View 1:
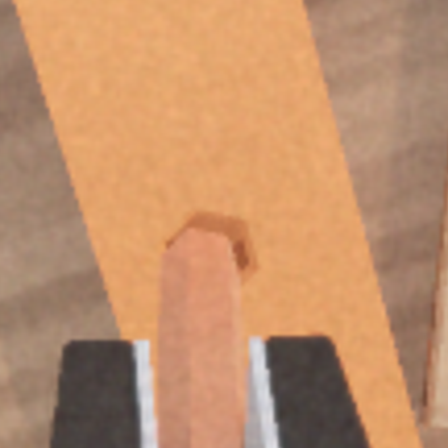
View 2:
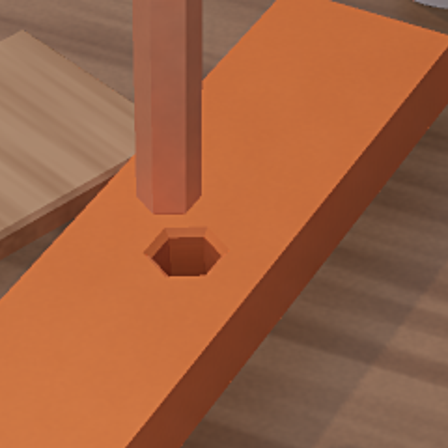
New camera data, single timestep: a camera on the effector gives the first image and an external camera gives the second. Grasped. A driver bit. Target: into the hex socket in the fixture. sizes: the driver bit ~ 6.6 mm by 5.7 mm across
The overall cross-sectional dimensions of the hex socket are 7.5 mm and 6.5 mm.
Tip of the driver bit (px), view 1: [199, 262]
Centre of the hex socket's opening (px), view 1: [207, 257]
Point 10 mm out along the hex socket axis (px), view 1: [211, 299]
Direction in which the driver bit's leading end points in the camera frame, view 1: [0.04, -0.46, 0.88]
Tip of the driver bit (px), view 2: [168, 199]
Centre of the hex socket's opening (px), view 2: [186, 251]
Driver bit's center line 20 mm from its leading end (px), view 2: [167, 34]
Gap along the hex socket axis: 9.4 mm
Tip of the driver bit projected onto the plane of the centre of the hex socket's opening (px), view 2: [172, 269]
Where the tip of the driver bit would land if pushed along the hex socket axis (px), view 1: [196, 223]
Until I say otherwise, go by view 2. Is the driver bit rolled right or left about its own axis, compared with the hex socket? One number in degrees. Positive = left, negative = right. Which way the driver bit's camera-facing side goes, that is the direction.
-0.7
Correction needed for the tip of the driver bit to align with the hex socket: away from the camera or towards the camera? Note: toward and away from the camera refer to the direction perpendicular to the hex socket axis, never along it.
Away
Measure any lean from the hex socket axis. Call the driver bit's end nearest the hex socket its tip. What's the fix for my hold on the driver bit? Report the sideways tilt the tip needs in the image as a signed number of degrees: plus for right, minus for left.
2.1°
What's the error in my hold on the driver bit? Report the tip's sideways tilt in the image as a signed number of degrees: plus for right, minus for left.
-2.1°
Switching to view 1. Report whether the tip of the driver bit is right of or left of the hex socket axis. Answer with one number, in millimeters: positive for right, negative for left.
-0.7
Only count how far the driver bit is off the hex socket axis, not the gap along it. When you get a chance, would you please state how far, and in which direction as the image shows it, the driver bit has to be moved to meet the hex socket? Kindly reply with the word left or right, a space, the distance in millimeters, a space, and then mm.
right 0.7 mm
